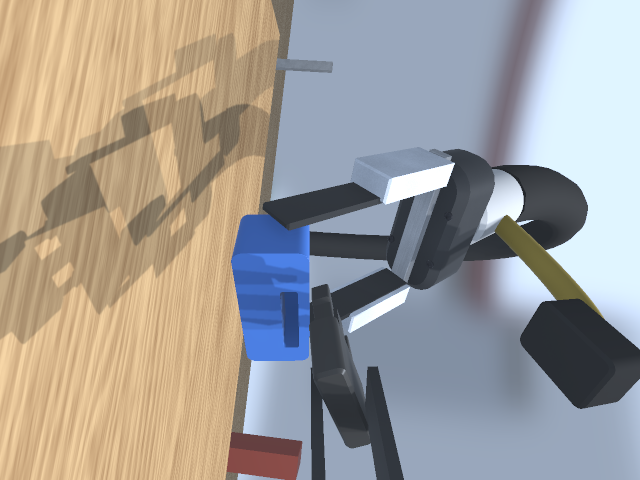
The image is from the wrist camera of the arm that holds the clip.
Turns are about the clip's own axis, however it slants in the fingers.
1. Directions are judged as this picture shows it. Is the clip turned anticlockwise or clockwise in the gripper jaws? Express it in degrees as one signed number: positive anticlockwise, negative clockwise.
+17.0
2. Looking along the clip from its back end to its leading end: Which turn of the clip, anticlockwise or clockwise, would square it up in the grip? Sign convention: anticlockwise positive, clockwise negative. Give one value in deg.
-17.0
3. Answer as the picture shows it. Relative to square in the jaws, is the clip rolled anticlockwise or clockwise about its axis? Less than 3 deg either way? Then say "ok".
anticlockwise
